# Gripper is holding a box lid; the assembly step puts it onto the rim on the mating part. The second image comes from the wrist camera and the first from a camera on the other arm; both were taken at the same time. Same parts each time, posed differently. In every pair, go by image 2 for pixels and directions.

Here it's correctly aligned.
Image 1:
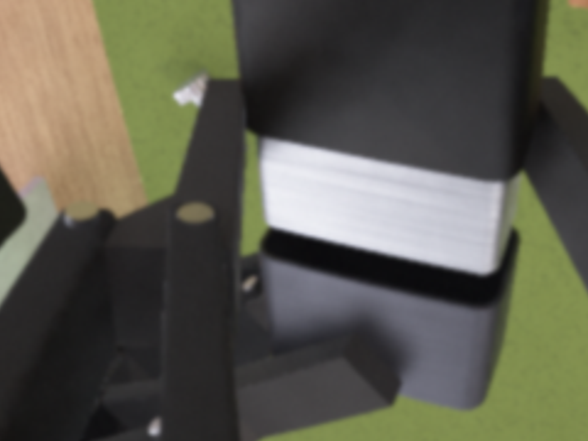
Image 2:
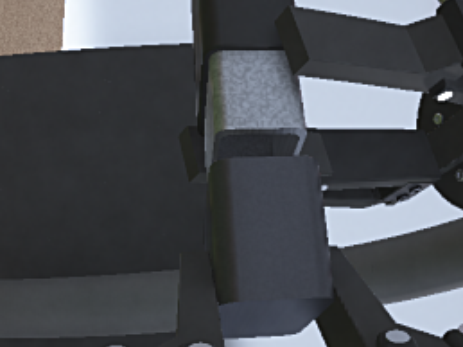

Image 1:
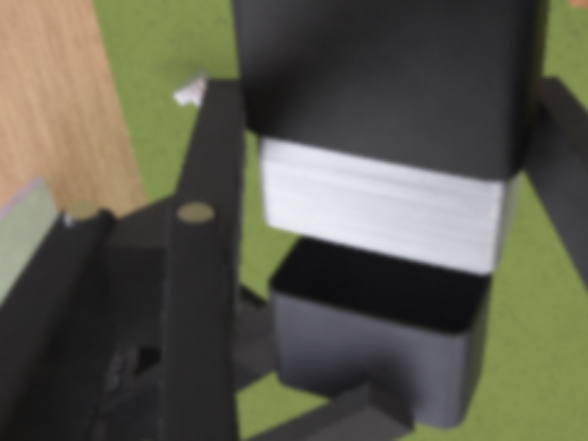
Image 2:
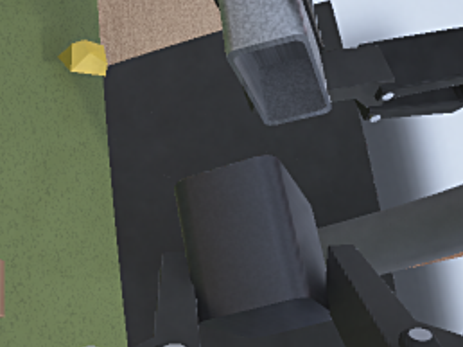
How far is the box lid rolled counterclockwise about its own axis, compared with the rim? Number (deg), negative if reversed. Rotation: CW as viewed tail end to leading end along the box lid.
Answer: 1
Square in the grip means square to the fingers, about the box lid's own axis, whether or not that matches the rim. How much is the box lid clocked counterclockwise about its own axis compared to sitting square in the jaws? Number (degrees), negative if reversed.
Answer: 22
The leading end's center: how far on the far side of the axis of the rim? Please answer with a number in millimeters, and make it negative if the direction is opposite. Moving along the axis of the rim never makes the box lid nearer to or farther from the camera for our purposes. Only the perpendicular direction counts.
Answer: -4

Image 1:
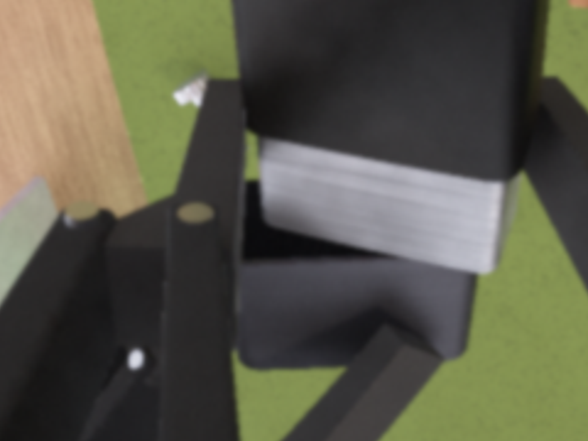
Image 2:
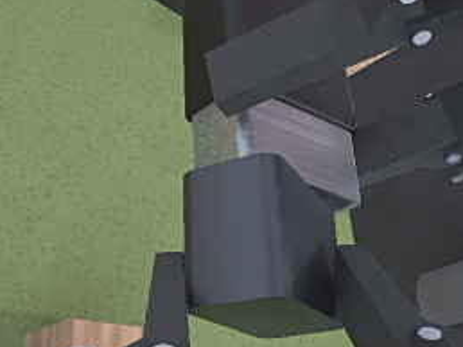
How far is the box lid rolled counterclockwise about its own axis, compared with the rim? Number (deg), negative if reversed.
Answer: -24
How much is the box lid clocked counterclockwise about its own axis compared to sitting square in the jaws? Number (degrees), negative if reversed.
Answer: 30
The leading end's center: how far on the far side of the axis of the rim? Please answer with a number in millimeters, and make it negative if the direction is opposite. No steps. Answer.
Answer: -7
